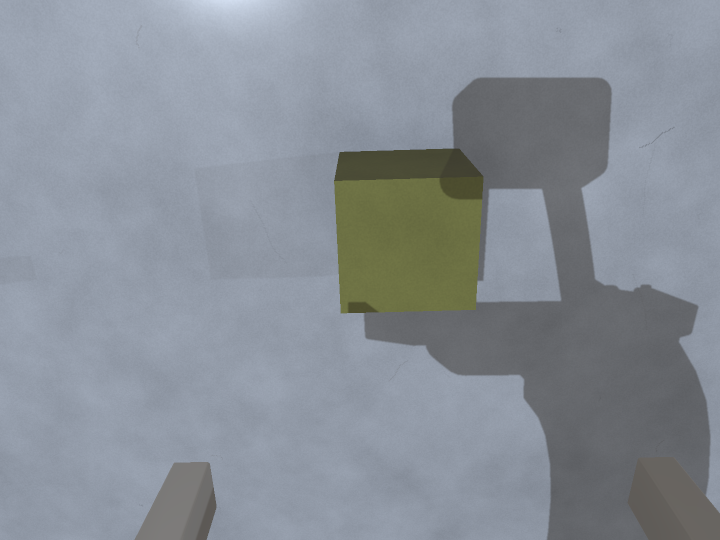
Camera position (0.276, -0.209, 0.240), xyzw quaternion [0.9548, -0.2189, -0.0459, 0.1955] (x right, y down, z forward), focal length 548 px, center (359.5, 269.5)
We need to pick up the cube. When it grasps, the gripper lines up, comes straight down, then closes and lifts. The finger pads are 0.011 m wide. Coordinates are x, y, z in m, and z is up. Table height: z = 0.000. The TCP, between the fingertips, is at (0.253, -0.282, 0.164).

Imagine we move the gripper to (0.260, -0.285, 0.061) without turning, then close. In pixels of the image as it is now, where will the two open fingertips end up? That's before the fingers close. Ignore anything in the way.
(307, 267) and (521, 264)

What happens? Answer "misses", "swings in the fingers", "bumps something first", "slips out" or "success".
misses
